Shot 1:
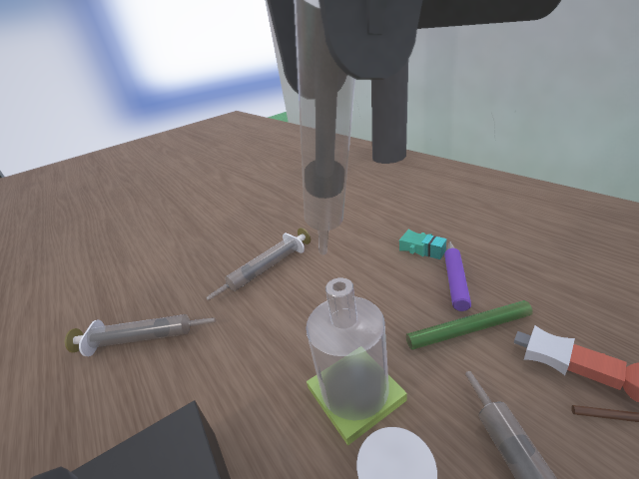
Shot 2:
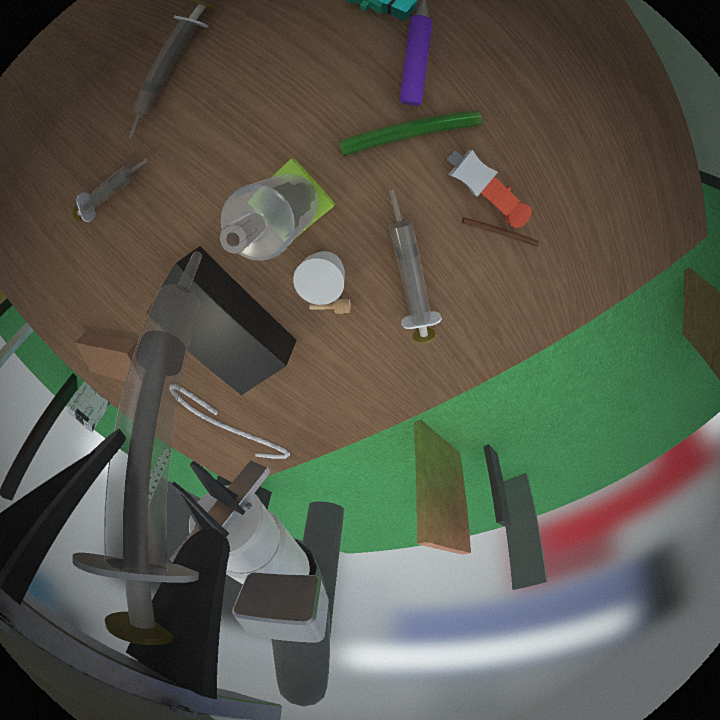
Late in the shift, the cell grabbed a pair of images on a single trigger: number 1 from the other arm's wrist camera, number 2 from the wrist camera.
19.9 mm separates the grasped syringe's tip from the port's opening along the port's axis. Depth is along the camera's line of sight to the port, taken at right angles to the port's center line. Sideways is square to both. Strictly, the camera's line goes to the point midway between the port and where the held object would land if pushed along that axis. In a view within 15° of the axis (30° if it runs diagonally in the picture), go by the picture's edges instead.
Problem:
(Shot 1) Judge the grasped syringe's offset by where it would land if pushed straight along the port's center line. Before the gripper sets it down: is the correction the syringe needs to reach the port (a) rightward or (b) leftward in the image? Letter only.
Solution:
a

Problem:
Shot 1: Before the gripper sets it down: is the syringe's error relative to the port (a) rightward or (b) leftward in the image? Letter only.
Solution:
b

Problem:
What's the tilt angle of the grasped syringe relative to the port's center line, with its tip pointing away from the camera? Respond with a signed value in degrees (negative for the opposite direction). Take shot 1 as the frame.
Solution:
19.2

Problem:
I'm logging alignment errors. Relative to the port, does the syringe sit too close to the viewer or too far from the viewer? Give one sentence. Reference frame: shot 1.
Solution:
It sits too far from the viewer.

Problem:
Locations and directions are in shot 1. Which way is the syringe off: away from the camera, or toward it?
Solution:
away
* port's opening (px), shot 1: [339, 286]
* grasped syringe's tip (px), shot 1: [323, 251]
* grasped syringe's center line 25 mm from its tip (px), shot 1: [323, 213]
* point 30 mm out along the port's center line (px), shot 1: [331, 233]
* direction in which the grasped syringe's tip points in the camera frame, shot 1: [0.00, 0.62, 0.78]
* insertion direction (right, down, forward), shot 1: [0.15, 0.83, 0.54]
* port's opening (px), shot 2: [232, 239]
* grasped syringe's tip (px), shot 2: [197, 255]
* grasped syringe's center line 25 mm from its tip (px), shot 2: [176, 305]
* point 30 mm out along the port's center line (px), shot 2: [194, 268]
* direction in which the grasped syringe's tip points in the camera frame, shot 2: [-0.10, -0.85, 0.52]
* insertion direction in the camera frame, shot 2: [0.08, -0.66, 0.75]
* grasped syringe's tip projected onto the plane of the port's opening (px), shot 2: [222, 237]
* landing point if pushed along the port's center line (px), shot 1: [328, 285]
